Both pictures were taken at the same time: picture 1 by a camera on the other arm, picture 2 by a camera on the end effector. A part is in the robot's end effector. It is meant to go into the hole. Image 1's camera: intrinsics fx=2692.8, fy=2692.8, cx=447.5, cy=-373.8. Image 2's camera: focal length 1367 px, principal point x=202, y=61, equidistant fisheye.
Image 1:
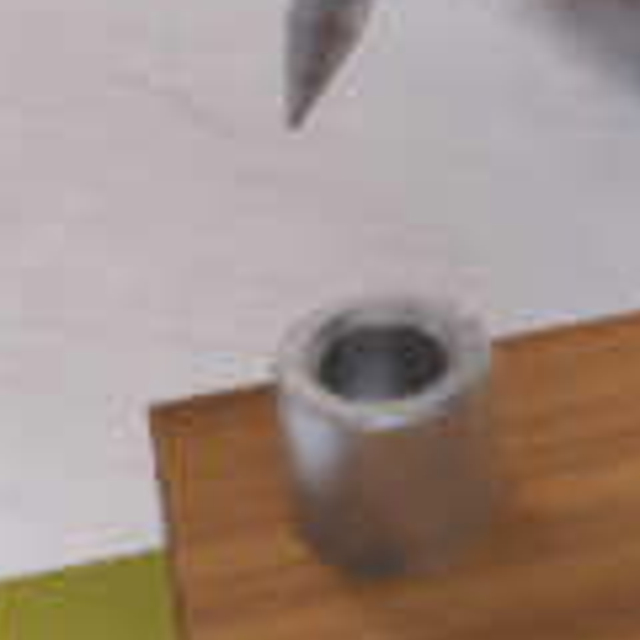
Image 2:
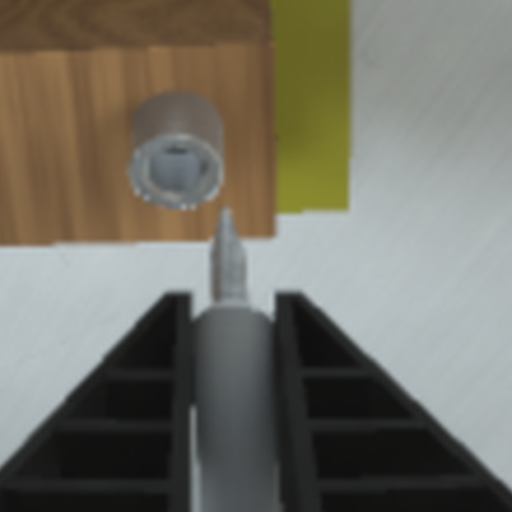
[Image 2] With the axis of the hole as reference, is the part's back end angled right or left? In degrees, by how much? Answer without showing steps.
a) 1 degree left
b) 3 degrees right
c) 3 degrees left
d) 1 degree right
b
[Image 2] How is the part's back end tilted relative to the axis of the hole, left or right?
right
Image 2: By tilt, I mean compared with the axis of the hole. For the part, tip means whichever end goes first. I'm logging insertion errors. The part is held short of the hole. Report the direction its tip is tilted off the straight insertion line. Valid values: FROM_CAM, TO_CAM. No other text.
TO_CAM
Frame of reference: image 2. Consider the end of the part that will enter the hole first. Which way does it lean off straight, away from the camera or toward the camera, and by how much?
Toward the camera, 22°
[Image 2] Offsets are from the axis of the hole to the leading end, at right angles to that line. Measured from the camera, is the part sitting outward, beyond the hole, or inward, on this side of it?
Inward
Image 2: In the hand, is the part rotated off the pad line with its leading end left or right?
left
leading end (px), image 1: x=291, y=128
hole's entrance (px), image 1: x=381, y=351
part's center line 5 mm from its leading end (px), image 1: x=316, y=47
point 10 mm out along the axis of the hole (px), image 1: x=366, y=193
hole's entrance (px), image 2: x=175, y=174
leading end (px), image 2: x=224, y=208
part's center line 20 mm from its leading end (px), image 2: x=233, y=364
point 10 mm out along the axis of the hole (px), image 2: x=174, y=224
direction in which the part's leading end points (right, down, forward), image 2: [-0.04, -0.81, 0.59]
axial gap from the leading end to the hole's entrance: 10.9 mm
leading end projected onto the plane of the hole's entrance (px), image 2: x=223, y=153
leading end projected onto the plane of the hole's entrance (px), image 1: x=309, y=296
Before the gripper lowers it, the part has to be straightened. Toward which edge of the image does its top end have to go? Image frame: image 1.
Left
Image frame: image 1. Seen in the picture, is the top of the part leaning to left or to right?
right
